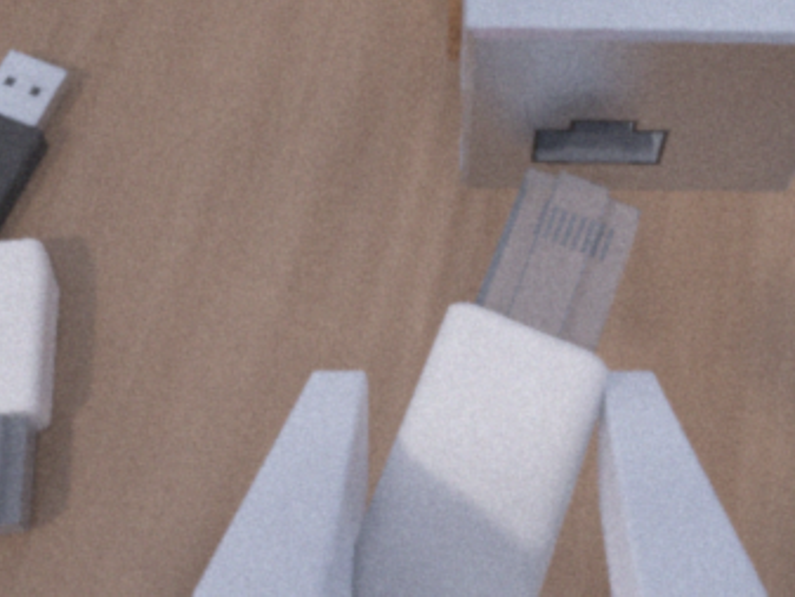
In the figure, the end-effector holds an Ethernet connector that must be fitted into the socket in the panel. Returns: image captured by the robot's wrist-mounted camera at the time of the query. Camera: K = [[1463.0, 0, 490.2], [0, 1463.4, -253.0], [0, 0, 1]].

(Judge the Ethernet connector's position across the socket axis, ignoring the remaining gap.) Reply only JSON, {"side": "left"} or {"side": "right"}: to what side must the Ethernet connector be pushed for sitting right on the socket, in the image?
{"side": "right"}

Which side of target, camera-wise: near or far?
Far.

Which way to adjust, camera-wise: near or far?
Near.

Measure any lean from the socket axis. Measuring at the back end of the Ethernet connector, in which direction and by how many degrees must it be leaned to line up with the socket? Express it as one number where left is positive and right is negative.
-22°
